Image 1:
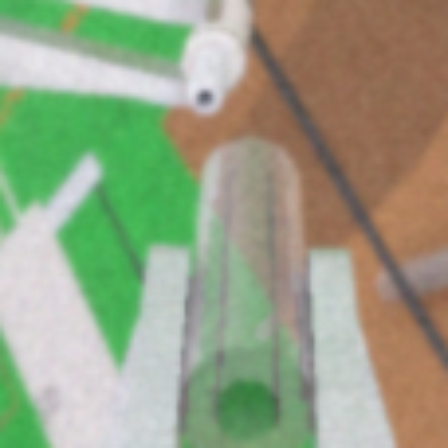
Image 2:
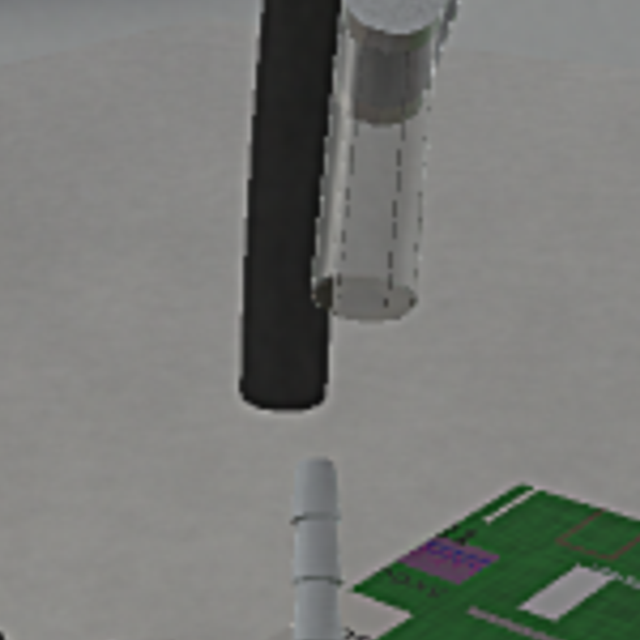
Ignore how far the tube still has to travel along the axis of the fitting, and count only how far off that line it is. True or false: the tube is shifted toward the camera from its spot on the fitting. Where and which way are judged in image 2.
False
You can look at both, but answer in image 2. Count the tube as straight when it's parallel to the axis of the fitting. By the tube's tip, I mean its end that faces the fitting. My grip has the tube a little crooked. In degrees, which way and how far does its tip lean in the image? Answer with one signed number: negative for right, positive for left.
6°
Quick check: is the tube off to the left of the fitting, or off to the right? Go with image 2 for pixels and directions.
It's off to the right.
